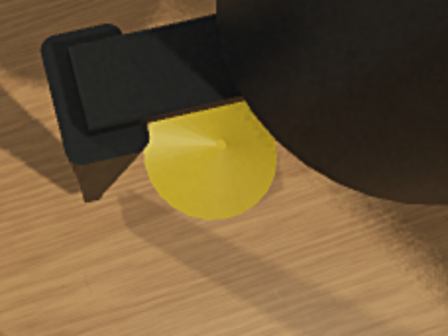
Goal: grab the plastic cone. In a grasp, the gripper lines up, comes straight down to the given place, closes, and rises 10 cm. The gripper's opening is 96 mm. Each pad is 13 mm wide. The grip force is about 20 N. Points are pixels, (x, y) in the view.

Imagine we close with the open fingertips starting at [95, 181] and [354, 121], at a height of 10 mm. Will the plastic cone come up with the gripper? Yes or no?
No
